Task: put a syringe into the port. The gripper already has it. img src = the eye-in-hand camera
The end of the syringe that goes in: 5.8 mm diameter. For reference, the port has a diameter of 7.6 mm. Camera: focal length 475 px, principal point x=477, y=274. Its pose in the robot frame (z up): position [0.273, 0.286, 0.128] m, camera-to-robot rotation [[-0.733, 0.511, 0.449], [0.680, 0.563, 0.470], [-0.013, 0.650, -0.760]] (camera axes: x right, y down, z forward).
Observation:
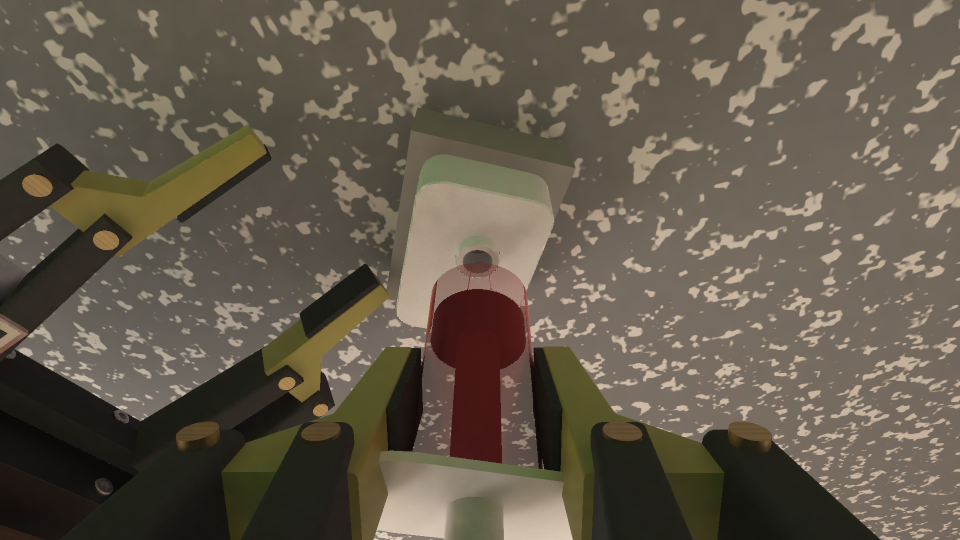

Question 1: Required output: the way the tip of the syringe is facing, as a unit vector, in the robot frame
[0.00, 0.00, -1.00]
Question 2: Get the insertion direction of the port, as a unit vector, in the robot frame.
[0.00, 0.00, -1.00]
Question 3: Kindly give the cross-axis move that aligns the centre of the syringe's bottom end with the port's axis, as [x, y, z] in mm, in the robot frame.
[-0.4, -1.2, 0.0]
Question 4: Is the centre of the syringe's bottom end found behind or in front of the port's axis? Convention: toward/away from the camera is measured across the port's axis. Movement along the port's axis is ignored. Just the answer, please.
Behind
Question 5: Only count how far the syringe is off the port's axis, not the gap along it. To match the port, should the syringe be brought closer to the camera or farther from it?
Closer
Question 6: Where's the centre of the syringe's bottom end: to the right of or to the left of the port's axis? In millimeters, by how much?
1 mm right
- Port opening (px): x=477, y=262
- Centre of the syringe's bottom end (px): x=479, y=268
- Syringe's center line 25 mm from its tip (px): x=478, y=344
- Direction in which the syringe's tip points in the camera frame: [0.02, -0.65, 0.76]
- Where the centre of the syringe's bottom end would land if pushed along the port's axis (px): x=479, y=265
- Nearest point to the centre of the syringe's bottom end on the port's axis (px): x=477, y=265
